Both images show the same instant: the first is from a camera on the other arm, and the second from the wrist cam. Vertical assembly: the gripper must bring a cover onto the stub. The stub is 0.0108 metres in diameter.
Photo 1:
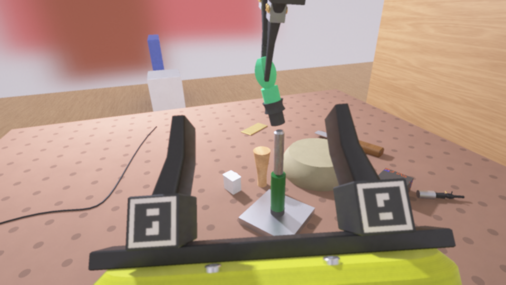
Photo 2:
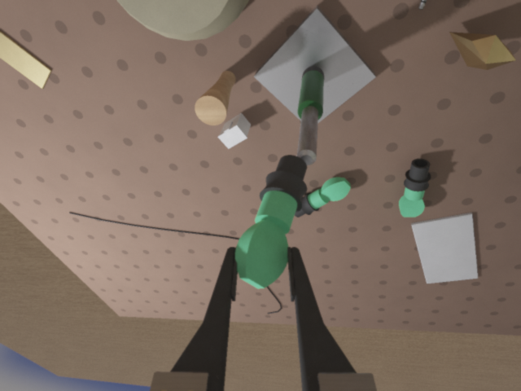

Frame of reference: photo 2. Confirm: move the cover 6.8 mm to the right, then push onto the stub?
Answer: Not yet. Tilt the cover's rear end 10 deg to the right and 13 deg nearer to the camera, pivoting on its leading end. Then make that move, and guide it straight on.

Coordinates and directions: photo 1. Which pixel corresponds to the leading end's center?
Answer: (278, 123)

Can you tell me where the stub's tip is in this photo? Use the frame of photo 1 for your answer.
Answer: (279, 130)

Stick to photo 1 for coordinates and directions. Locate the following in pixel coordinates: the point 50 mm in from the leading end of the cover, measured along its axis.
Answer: (266, 76)

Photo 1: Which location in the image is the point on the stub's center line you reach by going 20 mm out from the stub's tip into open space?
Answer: (279, 112)

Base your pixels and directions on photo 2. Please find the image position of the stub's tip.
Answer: (306, 159)

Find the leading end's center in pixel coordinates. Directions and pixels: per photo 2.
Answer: (293, 164)

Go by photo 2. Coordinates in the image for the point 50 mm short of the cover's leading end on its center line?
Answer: (265, 245)

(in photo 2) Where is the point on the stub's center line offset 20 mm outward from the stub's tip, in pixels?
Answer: (304, 183)

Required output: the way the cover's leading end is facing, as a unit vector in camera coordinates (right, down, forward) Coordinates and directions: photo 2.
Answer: [0.31, -0.80, 0.51]

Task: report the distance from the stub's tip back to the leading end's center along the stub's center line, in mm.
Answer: 4.6 mm

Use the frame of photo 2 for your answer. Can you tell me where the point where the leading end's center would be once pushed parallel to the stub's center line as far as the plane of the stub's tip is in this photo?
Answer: (293, 159)

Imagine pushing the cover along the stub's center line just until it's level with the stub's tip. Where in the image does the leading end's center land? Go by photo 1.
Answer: (277, 127)

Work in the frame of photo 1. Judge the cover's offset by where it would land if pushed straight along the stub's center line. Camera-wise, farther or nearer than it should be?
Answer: Farther
